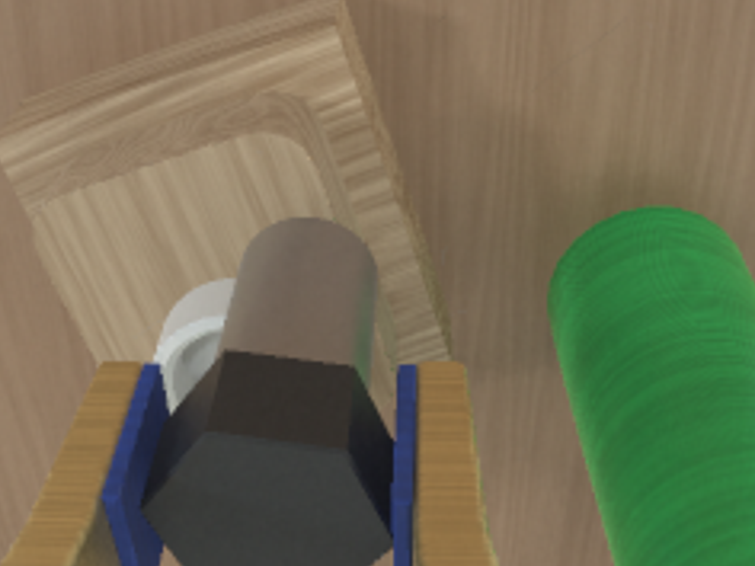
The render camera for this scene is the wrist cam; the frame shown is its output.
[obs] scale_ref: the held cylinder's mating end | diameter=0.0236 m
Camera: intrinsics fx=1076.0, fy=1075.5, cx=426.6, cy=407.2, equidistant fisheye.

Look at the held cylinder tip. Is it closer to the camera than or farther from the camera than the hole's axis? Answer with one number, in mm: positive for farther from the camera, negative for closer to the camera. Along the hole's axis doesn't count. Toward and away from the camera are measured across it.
-28
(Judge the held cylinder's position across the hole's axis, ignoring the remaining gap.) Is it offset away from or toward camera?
Toward
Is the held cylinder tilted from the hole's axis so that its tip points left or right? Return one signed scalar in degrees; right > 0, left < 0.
2
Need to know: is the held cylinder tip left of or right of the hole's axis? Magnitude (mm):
9 mm right
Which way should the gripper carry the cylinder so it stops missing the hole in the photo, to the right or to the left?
It should carry it to the left.
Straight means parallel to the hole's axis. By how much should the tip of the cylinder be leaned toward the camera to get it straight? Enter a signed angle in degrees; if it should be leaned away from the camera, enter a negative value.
-2°
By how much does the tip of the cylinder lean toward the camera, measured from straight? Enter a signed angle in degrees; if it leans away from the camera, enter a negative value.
2°
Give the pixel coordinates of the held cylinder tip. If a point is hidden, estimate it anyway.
[309, 271]
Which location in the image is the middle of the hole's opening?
[237, 391]
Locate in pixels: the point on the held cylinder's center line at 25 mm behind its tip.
[294, 359]
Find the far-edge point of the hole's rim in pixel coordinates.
[230, 442]
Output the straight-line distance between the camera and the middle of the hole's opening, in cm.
20.1 cm
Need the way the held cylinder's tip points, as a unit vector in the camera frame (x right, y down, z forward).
[0.00, -0.63, 0.77]
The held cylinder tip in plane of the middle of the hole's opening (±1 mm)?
Yes
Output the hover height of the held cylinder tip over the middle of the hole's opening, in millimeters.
1
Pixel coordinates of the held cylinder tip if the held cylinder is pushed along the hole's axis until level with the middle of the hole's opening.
[309, 270]
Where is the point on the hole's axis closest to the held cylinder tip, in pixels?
[237, 393]
